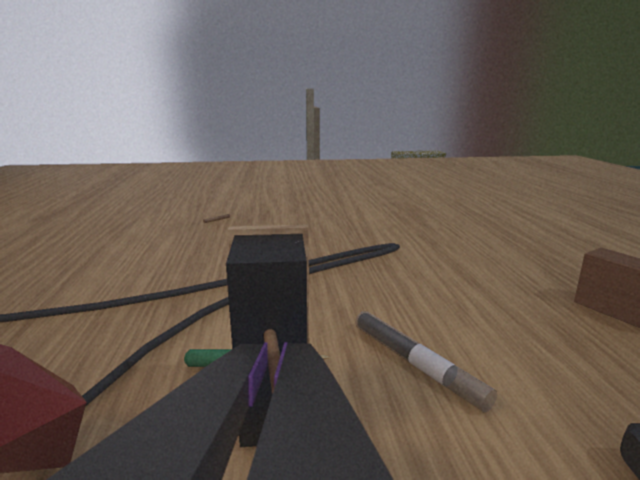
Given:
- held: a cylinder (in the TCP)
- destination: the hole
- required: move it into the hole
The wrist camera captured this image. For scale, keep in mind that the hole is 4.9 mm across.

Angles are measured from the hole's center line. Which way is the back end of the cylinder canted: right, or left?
It's canted right.

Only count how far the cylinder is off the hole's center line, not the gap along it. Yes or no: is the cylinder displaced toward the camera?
Yes

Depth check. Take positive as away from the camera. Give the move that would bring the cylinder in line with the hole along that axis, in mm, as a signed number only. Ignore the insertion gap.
+0.9
